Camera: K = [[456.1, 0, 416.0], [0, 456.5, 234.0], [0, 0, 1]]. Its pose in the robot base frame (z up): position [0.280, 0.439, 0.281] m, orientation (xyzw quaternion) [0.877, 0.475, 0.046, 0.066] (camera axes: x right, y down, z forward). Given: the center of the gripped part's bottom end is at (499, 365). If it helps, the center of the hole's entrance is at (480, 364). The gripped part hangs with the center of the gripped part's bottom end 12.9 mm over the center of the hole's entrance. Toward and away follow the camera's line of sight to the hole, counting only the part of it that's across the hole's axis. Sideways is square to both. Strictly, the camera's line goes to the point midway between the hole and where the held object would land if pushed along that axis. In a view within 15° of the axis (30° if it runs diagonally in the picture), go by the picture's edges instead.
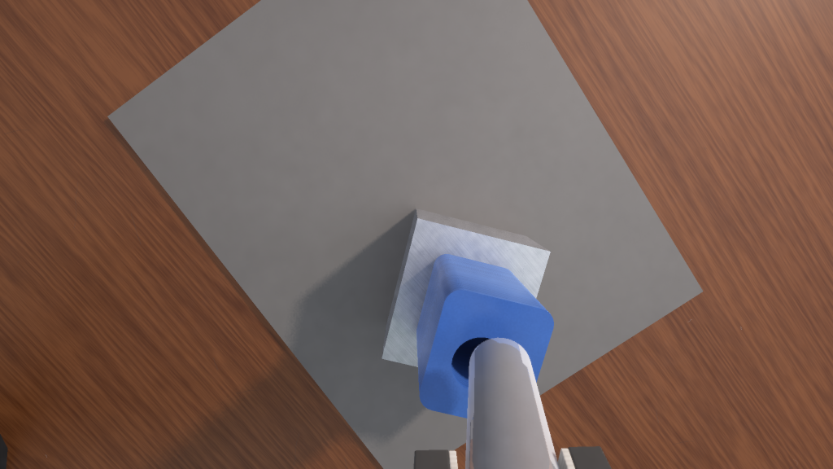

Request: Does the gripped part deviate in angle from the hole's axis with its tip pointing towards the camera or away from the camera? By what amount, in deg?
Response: 4° away
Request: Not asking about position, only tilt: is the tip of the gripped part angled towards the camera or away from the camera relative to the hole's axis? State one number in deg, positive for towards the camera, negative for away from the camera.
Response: -4
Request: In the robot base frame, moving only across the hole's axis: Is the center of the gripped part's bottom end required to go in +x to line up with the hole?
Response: Yes
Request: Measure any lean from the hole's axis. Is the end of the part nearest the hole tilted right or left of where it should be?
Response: right
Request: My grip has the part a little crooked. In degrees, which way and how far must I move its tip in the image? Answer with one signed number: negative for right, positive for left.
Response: 8°
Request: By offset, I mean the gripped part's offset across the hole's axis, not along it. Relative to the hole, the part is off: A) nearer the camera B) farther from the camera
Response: A
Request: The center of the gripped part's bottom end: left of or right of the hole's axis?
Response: Right
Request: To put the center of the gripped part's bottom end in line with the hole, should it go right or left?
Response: Left
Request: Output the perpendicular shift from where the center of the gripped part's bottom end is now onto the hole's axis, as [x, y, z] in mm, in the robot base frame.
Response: [2.2, -7.1, 0.0]
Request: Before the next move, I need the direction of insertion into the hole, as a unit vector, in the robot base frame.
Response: [0.00, 0.00, -1.00]
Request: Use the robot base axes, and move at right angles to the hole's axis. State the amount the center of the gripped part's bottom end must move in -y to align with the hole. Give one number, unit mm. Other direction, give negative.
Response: 7.1
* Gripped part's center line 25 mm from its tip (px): (503, 401)
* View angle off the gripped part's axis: 25°
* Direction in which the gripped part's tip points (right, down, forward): [0.13, -0.15, 0.98]
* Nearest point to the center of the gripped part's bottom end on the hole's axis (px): (486, 380)
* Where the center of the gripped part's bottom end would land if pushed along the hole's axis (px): (493, 350)
